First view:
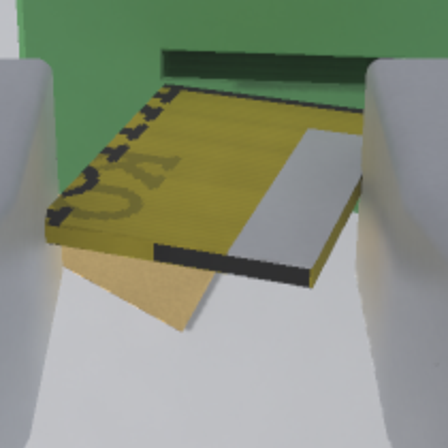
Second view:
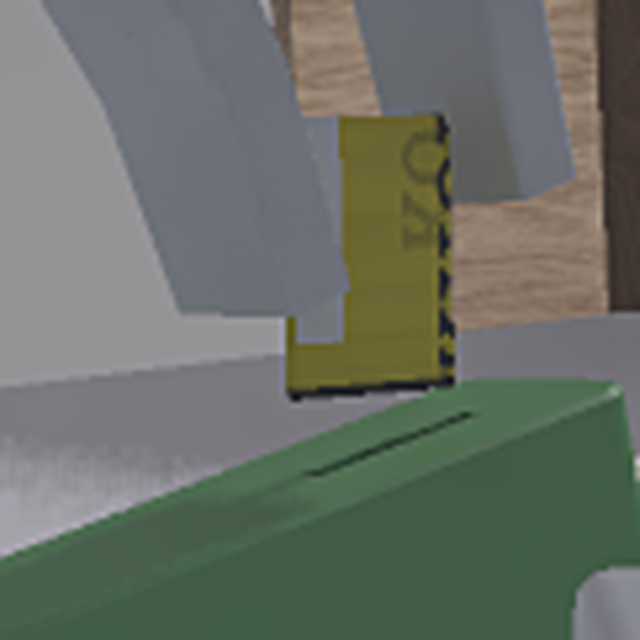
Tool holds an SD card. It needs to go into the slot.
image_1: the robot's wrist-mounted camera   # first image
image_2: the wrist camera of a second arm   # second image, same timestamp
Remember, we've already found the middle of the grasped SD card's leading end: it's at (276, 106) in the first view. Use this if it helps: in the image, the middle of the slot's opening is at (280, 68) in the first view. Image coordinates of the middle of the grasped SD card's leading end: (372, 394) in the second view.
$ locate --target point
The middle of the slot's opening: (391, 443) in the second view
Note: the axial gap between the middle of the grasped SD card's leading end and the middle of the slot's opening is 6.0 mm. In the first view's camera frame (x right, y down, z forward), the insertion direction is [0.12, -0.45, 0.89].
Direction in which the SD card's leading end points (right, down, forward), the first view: [0.33, -0.42, 0.84]
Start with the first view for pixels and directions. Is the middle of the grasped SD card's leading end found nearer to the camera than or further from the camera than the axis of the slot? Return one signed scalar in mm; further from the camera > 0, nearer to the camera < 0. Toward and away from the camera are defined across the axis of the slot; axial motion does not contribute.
2
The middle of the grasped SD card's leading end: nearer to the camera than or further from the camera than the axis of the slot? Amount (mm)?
2 mm further
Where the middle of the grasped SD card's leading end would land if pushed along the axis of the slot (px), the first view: (280, 83)
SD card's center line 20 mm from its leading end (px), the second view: (368, 221)
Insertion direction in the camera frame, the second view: [0.22, 0.92, 0.32]
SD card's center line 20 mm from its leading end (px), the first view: (215, 191)
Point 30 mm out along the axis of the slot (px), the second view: (341, 192)
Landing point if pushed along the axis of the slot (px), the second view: (382, 443)
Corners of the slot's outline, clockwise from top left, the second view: (303, 474), (459, 412), (476, 413), (320, 475)
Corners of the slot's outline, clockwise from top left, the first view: (162, 50), (402, 59), (400, 87), (162, 77)
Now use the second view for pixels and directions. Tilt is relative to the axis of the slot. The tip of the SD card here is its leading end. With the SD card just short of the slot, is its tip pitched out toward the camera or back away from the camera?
Out toward the camera
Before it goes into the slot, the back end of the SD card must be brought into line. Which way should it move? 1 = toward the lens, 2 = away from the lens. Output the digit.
1
